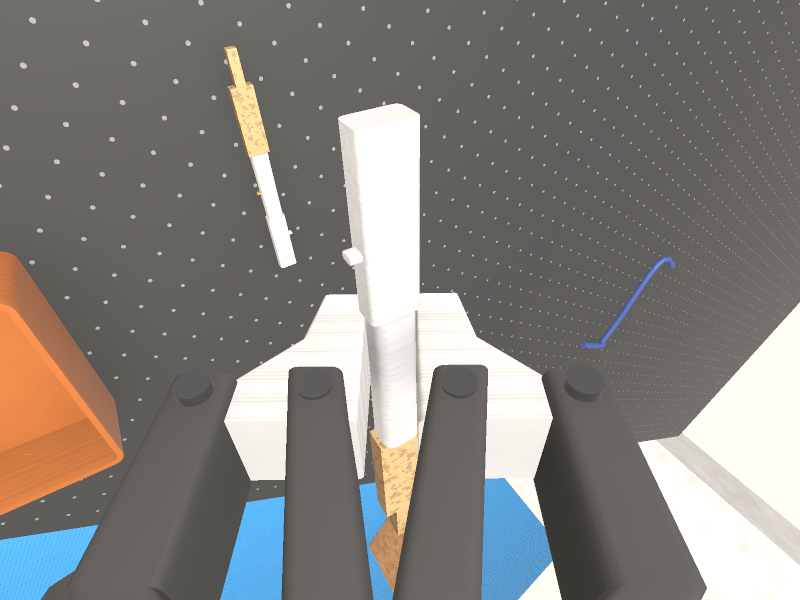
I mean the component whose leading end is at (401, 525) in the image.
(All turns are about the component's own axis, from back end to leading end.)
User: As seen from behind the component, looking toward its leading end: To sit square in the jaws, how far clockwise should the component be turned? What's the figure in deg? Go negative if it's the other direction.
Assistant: 31
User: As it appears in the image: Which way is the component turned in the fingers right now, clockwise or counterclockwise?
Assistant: Counterclockwise
